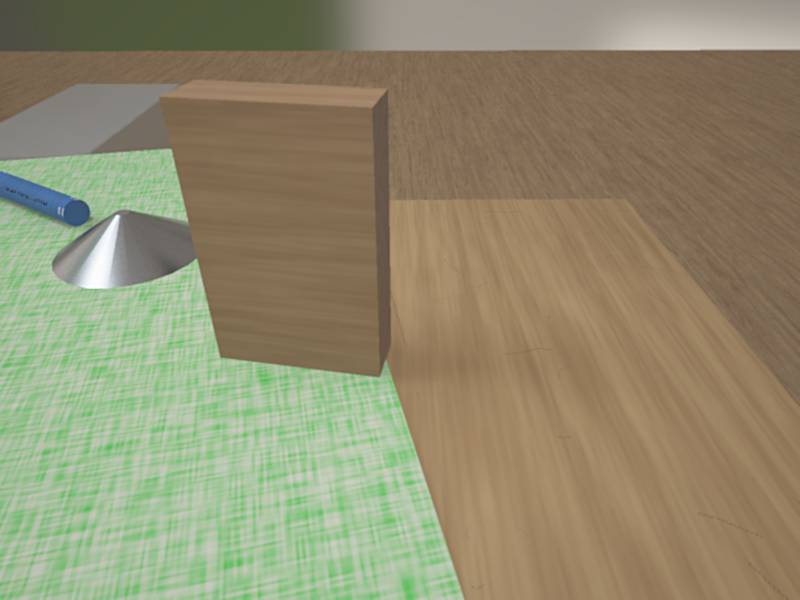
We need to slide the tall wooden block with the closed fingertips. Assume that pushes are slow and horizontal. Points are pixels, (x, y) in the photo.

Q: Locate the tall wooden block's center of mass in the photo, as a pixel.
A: [293, 239]

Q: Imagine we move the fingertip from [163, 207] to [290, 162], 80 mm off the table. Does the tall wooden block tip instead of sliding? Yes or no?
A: Yes
